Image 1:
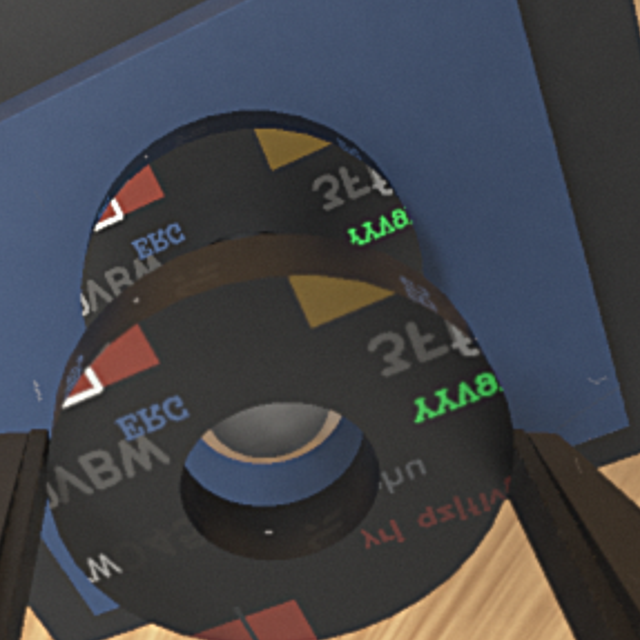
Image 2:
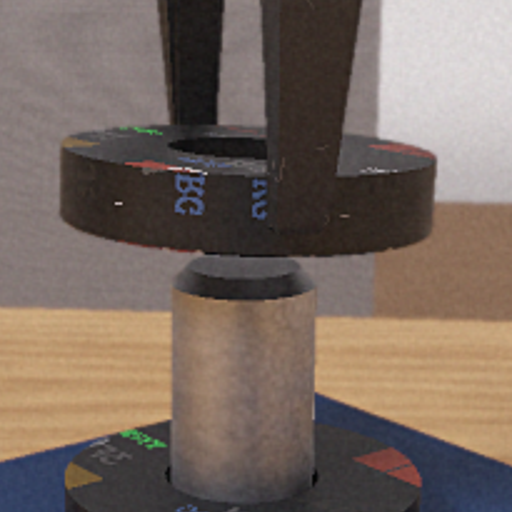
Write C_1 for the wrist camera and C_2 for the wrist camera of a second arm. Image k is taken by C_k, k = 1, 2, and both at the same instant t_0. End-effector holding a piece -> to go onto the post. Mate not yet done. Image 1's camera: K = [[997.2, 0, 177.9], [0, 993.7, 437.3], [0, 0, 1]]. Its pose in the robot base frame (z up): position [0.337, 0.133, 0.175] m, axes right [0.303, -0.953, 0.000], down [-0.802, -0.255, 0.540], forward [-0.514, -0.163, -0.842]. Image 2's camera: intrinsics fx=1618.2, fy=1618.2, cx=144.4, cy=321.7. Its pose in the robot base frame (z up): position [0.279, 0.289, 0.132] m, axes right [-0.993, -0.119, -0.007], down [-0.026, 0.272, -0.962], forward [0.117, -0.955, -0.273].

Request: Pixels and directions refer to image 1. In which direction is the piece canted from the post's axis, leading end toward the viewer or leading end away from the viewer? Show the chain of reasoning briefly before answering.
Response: Leading end at [270, 433]
10 mm back along its center line: [281, 497]
If it were straight, that would be at [279, 493]
The difference has a component of 4.5 px away from the viewer
At about 9.0 px/mm, that's 4.5 / 9.0 = 0.5 mm
Its back end leans asin(0.5 / 10) = 3° that way, so its leading end points toward the viewer
Final answer: Toward

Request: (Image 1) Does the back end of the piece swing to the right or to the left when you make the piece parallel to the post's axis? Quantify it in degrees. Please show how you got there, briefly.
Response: Leading end at [270, 433]
10 mm back along its center line: [281, 497]
If it were straight, that would be at [279, 493]
The difference has a component of 2.2 px to the right
At about 11.24 px/mm, that's 2.2 / 11.24 = 0.2 mm
Its back end leans asin(0.2 / 10) = 1° that way, so its leading end points to the left
Final answer: Left, 1°
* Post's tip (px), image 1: [267, 406]
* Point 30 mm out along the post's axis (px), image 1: [296, 606]
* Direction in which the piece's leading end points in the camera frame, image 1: [-0.03, -0.58, 0.82]
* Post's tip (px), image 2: [243, 265]
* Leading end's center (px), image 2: [244, 220]
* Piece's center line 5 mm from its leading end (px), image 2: [246, 177]
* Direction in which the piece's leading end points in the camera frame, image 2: [-0.03, 0.97, 0.24]
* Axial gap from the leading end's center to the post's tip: 5.2 mm
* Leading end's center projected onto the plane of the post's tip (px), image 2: [244, 265]
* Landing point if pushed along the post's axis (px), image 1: [266, 406]
